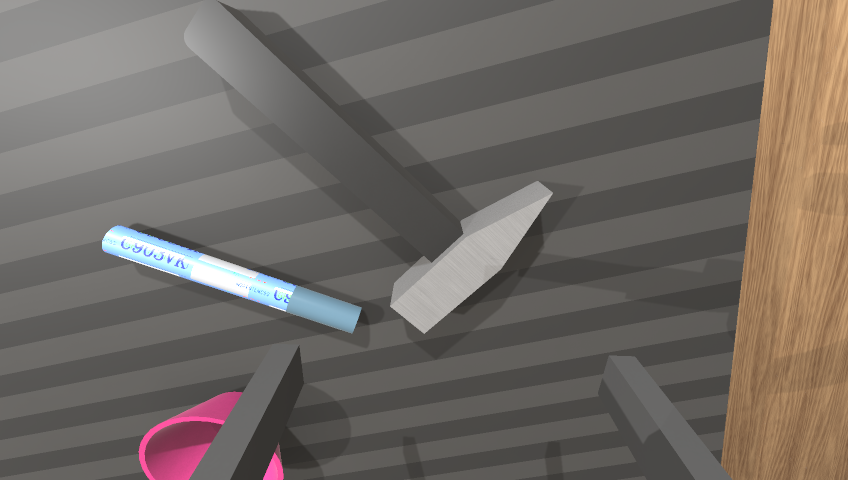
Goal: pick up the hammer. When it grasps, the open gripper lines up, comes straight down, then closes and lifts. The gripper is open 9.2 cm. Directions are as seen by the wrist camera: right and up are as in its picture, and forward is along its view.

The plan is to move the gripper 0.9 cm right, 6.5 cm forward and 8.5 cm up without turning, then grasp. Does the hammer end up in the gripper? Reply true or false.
false

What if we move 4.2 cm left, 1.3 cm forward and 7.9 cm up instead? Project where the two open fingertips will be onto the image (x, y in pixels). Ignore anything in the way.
(191, 118) and (461, 129)

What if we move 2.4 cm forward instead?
(323, 341) and (570, 350)

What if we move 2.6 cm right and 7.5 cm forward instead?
(402, 313) and (580, 319)

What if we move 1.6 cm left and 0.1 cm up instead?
(250, 359) and (551, 370)
